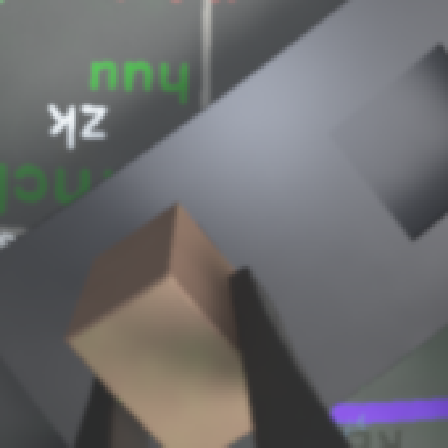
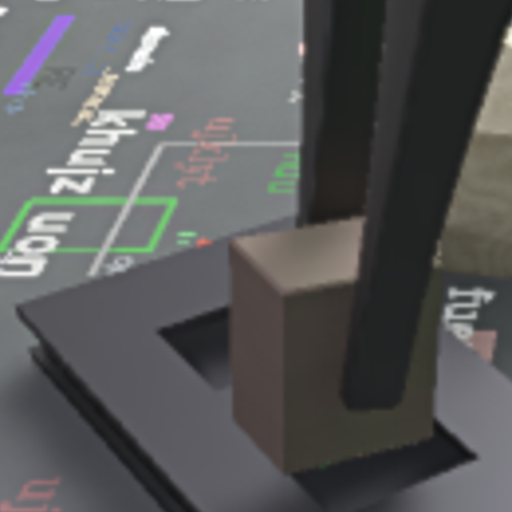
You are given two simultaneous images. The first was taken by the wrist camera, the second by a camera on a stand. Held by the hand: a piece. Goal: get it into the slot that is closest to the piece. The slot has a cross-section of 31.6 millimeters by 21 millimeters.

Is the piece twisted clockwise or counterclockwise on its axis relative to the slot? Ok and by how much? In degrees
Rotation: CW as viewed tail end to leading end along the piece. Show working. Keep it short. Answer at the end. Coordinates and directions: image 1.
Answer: Across its leading end, its midline runs from (145, 312) to (224, 260)
Matched to the slot, that would run from (145, 311) to (224, 261)
So it's rolled about 1° counterclockwise
Final answer: 1 degree counterclockwise

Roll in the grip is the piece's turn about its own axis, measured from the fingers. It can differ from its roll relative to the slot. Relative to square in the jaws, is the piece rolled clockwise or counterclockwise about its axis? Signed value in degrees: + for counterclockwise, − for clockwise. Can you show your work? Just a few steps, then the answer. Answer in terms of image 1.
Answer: Across its leading end, its midline runs from (145, 312) to (224, 260)
Square in the fingers, that would run from (142, 308) to (227, 264)
So it's rolled about 7° counterclockwise
Final answer: +7

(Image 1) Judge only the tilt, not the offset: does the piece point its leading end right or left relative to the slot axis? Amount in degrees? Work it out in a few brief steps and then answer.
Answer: Leading end at (184, 287)
30 mm back along its center line: (178, 355)
If it were straight, that would be at (171, 325)
The difference has a component of 7.5 px right
At about 6.22 px/mm, that's 7.5 / 6.22 = 1.2 mm
Its tail end leans asin(1.2 / 30) = 2° that way, so its leading end points left
Final answer: 2 degrees left

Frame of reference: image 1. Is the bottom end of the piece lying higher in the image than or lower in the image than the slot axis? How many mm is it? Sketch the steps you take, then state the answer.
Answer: Leading end at (184, 287), slot at (201, 309)
Gap along the axis ≈ 9.7 mm
Pushed straight in, it lands at (187, 277)
Its miss has a component of 32.7 px up in the image
Scale that way ≈ 4.57 px/mm
Offset = 32.7 / 4.57 = 7.2 mm
Final answer: 7.2 mm higher

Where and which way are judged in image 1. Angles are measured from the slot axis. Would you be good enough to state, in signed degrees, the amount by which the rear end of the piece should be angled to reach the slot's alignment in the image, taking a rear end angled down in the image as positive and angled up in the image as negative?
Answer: -10°
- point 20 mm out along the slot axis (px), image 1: (195, 334)
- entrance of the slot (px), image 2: (381, 462)
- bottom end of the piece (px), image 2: (333, 430)
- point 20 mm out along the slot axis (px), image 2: (365, 376)
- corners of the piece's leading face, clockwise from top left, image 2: (236, 422), (379, 389), (428, 439), (284, 475)
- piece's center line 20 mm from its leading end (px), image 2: (335, 339)
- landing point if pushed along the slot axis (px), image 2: (342, 472)
